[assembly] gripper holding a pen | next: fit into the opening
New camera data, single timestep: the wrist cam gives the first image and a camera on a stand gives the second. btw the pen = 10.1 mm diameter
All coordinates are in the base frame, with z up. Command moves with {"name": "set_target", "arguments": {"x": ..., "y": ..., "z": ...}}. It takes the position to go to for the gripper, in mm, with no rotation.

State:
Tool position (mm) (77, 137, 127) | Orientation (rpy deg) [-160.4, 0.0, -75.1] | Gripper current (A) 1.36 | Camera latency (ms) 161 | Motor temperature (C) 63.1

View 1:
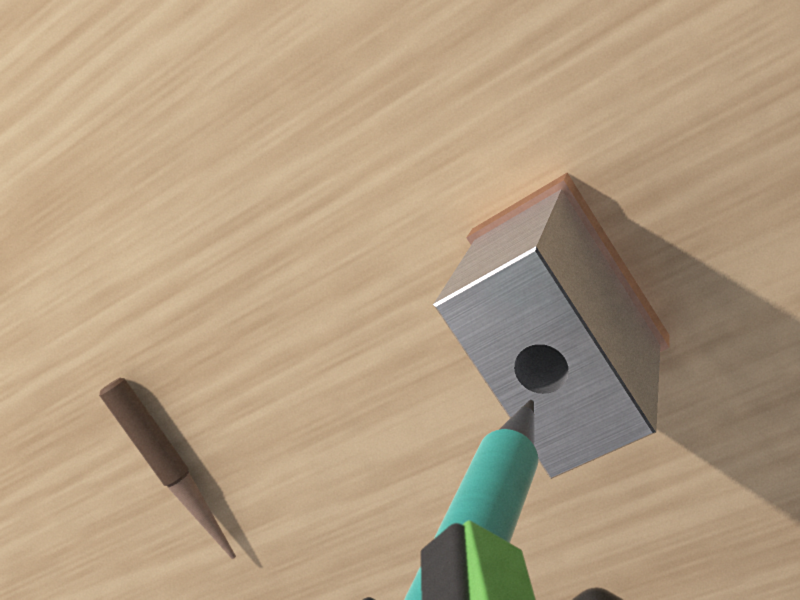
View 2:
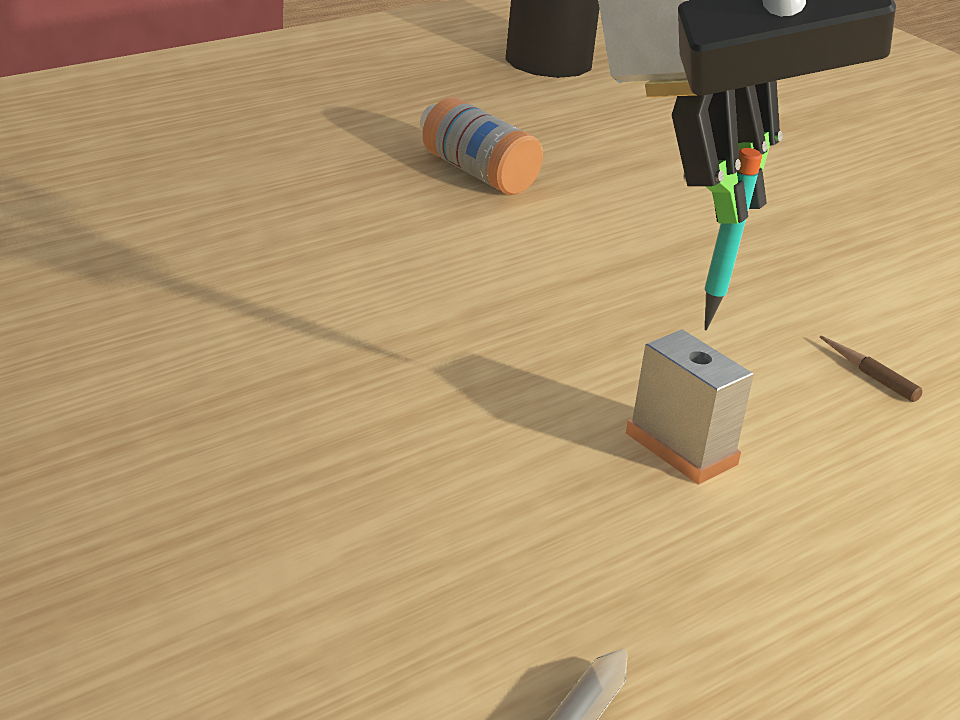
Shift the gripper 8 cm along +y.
{"name": "set_target", "arguments": {"x": 77, "y": 217, "z": 127}}
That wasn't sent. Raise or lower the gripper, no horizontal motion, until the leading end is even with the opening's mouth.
{"name": "set_target", "arguments": {"x": 77, "y": 137, "z": 112}}
